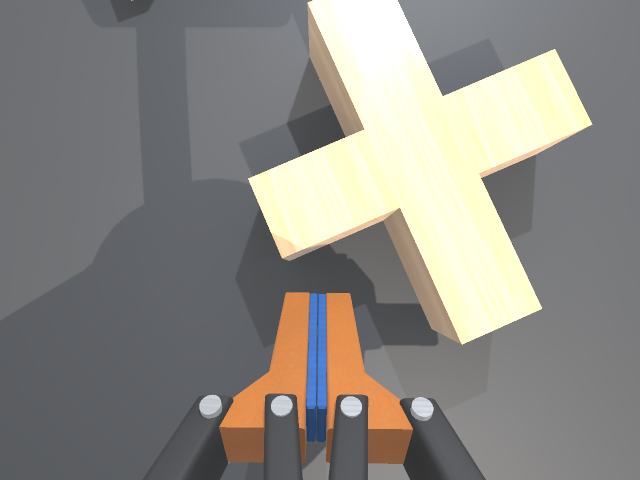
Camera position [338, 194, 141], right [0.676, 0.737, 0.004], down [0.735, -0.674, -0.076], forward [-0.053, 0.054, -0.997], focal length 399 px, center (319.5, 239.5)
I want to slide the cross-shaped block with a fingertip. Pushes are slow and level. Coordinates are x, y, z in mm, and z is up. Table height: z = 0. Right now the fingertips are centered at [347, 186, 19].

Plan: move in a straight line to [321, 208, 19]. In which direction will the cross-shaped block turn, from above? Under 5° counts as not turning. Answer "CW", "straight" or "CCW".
CW

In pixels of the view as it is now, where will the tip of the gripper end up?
[313, 197]

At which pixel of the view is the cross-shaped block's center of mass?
[409, 165]

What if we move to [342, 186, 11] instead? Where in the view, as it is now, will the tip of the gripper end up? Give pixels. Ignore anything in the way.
[307, 297]

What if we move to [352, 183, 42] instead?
[321, 342]

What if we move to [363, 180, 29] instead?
[341, 368]
